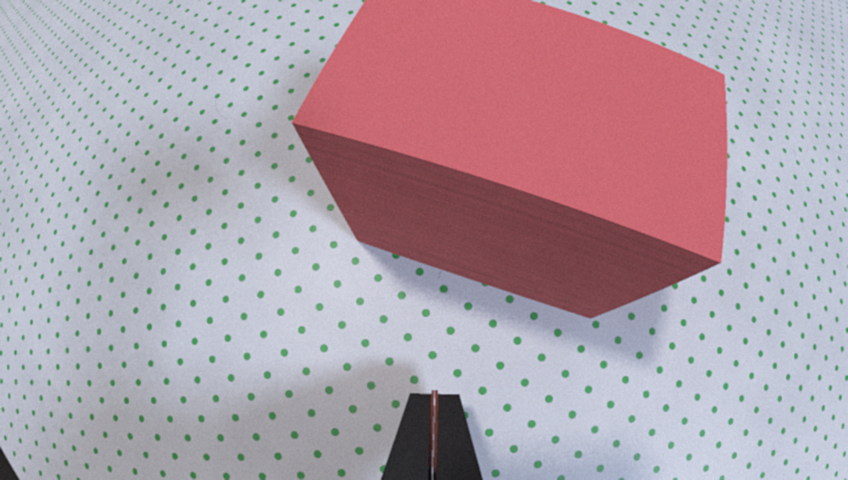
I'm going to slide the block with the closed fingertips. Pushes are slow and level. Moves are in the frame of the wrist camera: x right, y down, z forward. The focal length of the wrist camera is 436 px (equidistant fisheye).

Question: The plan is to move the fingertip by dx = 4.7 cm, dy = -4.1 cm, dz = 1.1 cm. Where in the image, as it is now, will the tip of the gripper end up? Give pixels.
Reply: (578, 270)

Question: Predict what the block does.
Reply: It slides, and turns counterclockwise by about 20° (seen from above).

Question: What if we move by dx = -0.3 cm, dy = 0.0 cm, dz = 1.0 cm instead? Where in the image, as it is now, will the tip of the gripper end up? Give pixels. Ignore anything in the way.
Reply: (425, 398)
